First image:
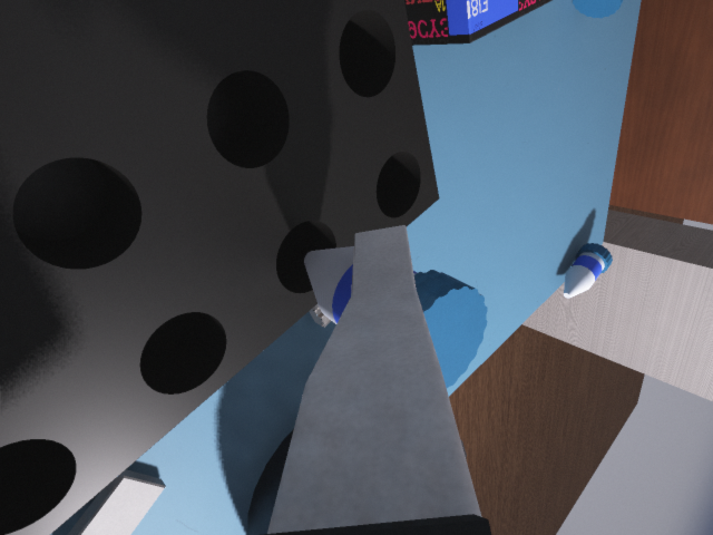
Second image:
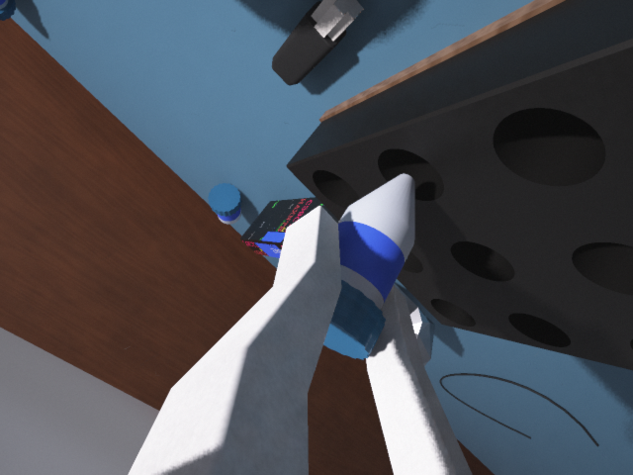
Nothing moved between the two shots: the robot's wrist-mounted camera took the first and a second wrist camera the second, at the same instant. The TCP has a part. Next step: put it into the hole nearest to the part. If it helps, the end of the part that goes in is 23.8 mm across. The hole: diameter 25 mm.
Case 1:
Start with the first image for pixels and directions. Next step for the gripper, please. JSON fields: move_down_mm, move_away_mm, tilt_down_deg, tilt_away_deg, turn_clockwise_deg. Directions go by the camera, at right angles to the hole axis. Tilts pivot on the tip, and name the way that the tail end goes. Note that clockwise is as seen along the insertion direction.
{"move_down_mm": 0.0, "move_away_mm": -0.1, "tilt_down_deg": -5, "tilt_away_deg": 4, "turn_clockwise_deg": 0}
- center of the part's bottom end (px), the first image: [311, 259]
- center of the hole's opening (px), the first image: [307, 257]
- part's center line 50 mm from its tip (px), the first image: [419, 327]
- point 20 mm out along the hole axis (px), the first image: [349, 276]
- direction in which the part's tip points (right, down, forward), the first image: [-0.61, -0.35, 0.71]
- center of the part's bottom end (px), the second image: [406, 180]
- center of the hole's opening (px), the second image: [409, 176]
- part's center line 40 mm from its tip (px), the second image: [352, 275]
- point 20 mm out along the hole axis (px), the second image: [379, 220]
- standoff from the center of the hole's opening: 2 mm
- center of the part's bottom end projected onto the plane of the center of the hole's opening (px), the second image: [409, 175]
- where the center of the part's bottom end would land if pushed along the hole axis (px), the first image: [308, 257]
